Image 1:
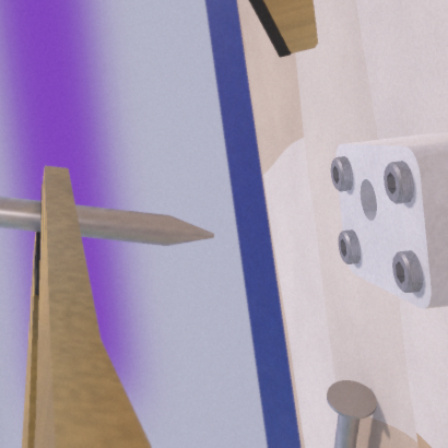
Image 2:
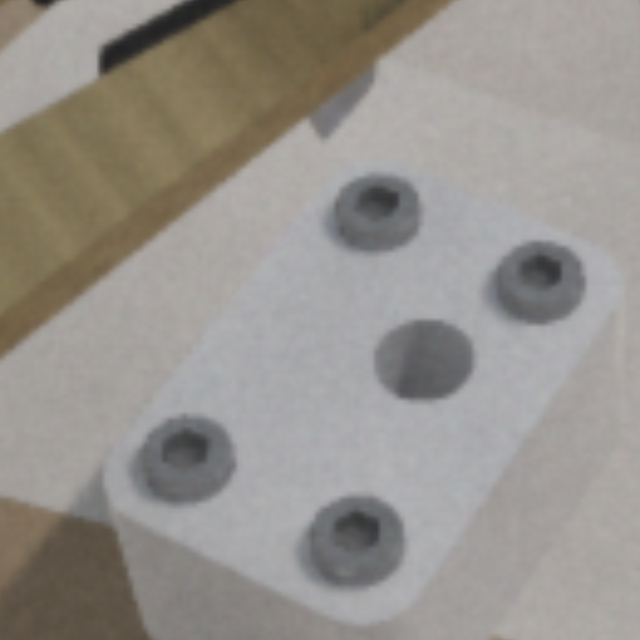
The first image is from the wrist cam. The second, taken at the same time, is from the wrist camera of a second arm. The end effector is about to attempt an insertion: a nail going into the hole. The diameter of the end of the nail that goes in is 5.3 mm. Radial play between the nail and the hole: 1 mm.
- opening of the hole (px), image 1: (368, 200)
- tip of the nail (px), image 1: (213, 235)
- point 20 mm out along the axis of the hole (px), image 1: (251, 213)
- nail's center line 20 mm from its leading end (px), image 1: (98, 222)
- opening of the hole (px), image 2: (424, 359)
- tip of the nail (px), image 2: (323, 134)
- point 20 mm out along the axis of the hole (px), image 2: (405, 178)
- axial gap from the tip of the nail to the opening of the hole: 28 mm
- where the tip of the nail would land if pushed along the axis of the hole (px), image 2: (360, 393)
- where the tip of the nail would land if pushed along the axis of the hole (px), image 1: (380, 217)
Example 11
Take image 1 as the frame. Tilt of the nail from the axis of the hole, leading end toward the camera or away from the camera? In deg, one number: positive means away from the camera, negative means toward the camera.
8
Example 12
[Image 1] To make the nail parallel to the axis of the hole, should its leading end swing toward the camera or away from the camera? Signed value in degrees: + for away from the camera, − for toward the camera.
-8
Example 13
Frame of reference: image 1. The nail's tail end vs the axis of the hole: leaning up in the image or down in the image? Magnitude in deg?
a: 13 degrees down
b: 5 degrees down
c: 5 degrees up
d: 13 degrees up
d
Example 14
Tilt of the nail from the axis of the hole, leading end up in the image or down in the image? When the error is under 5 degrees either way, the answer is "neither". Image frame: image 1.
down
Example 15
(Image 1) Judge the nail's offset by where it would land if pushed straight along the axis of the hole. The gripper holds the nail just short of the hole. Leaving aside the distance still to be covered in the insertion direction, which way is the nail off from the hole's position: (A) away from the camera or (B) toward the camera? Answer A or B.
B
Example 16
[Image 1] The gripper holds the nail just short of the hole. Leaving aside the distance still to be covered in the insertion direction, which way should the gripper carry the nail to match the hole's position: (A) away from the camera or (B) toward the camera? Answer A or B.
A
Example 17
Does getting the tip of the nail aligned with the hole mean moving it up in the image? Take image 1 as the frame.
yes
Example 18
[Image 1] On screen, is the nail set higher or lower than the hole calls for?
lower
